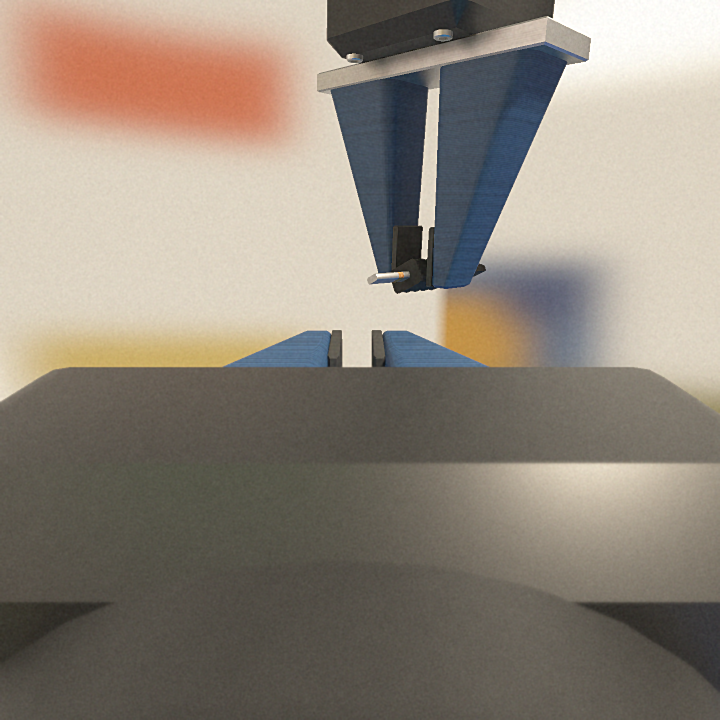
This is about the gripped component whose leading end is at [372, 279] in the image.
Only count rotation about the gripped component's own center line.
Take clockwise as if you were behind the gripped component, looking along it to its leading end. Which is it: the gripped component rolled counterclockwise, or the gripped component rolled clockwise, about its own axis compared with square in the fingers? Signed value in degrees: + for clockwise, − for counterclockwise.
27

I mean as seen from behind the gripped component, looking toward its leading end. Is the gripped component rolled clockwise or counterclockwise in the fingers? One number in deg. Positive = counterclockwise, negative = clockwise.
-27

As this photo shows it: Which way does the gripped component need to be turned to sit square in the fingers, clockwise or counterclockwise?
clockwise
